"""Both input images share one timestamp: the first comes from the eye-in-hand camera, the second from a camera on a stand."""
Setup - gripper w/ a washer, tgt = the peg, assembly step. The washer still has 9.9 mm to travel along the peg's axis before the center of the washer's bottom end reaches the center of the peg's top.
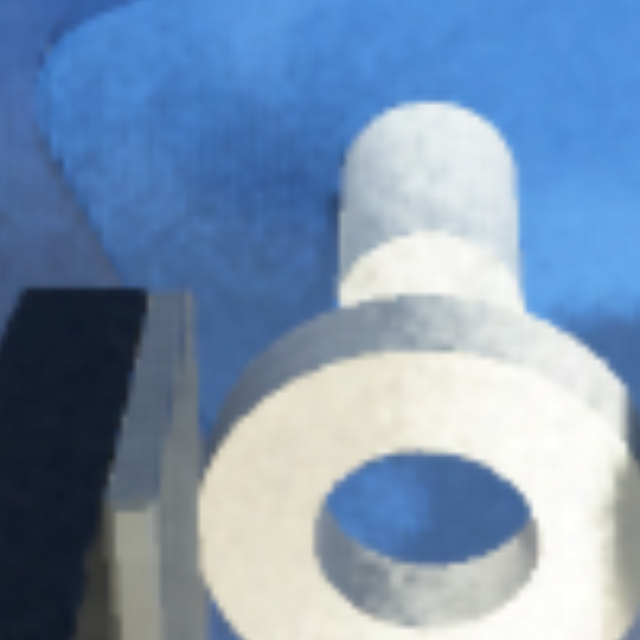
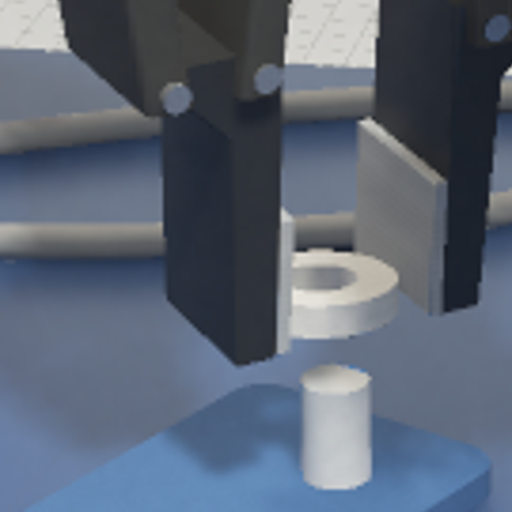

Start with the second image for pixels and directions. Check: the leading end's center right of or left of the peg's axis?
left
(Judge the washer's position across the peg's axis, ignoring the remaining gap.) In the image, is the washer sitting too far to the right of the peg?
No
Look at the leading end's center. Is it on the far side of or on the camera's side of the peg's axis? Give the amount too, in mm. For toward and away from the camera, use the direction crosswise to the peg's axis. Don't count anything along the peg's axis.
4.1 mm to the far side
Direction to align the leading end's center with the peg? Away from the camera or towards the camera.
towards
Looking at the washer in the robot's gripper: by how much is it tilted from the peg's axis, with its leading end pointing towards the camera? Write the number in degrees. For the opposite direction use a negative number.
+4
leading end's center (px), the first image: (430, 478)
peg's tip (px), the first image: (429, 316)
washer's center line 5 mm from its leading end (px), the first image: (426, 534)
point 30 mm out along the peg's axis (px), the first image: (431, 630)
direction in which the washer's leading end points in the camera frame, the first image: [0.05, -0.55, 0.83]
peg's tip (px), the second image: (334, 378)
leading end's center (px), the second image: (318, 311)
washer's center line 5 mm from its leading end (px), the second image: (318, 281)
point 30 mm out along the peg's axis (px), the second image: (330, 204)
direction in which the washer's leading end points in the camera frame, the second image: [0.01, 0.96, 0.28]
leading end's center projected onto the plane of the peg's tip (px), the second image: (320, 368)
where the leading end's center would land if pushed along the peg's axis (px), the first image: (430, 384)
